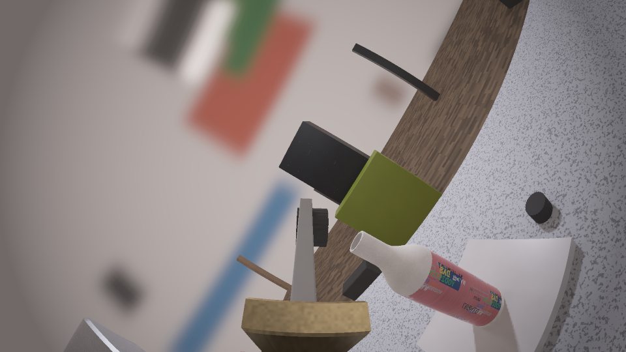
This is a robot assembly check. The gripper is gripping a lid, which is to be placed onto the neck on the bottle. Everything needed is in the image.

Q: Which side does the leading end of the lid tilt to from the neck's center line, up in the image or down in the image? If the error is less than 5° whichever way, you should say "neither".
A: Up

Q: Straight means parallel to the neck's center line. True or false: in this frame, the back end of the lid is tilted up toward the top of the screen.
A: False

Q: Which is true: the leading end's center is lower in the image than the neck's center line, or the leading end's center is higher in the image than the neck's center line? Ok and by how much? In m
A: 0.002 m lower

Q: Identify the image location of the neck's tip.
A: (356, 241)

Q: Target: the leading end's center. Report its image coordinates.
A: (326, 227)

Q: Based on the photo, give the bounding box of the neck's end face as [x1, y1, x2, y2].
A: [349, 230, 363, 252]

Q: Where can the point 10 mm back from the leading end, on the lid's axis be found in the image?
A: (306, 227)

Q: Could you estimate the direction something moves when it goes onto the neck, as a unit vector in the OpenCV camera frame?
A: [0.86, 0.51, -0.03]

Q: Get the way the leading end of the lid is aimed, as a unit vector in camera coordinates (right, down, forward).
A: [1.00, 0.05, 0.04]

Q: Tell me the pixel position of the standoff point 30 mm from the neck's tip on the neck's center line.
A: (306, 212)

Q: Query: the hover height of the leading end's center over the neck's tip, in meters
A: 0.017

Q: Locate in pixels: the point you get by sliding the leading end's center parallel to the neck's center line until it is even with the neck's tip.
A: (354, 243)
